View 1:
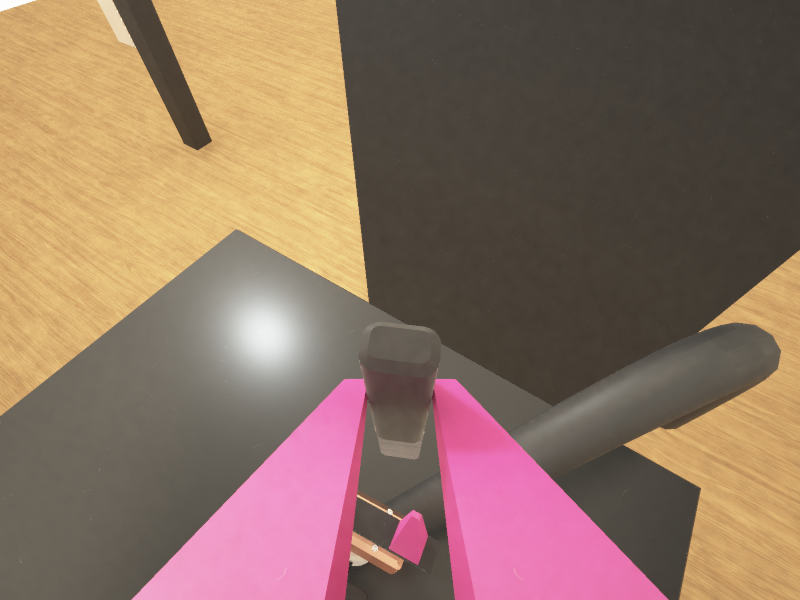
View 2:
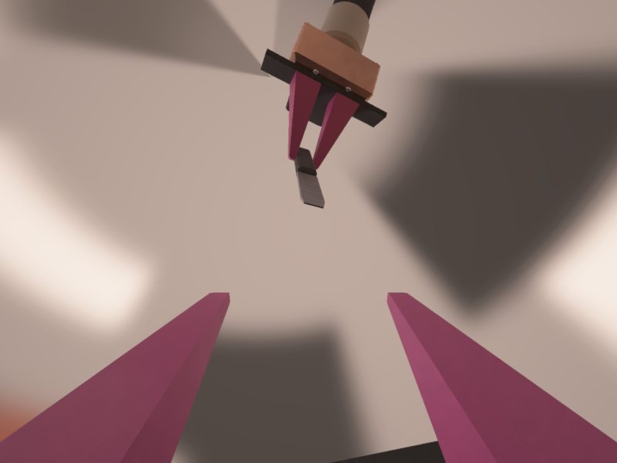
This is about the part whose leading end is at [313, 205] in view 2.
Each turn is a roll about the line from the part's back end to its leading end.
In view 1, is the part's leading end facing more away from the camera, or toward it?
Away

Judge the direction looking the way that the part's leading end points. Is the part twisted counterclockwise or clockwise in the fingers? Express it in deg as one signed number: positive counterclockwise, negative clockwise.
-7.6
